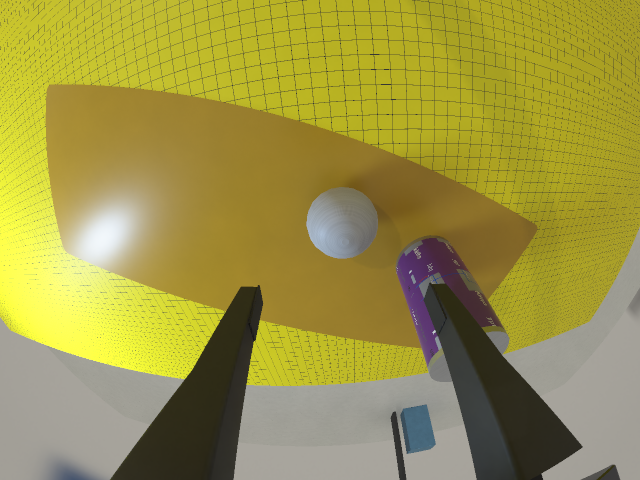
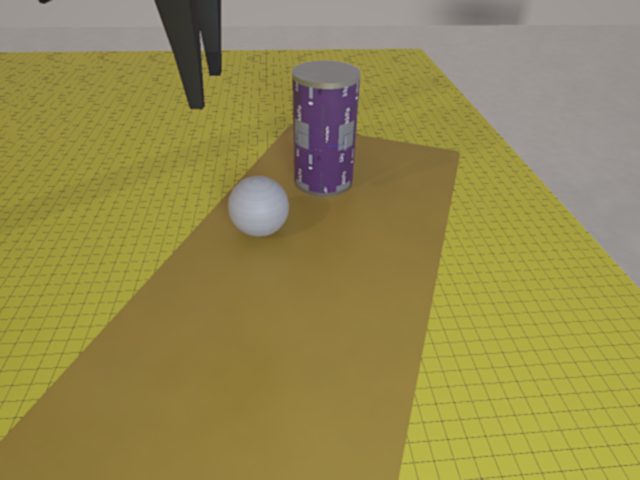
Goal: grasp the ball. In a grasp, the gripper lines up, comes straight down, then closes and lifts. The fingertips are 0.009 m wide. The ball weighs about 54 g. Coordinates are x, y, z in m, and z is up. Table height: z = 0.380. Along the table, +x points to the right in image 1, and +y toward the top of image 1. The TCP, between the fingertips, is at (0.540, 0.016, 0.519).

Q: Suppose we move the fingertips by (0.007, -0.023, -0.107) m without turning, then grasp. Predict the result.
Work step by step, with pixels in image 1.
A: Open fingertips: (300, 217) and (383, 217)
Their height above the table: 0.033 m
Way in: clear.
The fingers overlap it by 0.023 m from their tips.
Width at the pads: 0.053 m
Once gripped, the pads press on it about 15° from head-on.
Weight: about 54 g
Center of mass: (342, 222), 0.007 m horizontally from the middle of where it's gripped
The pads can hold that.
Answer: It's held firmly, and lifts cleanly.
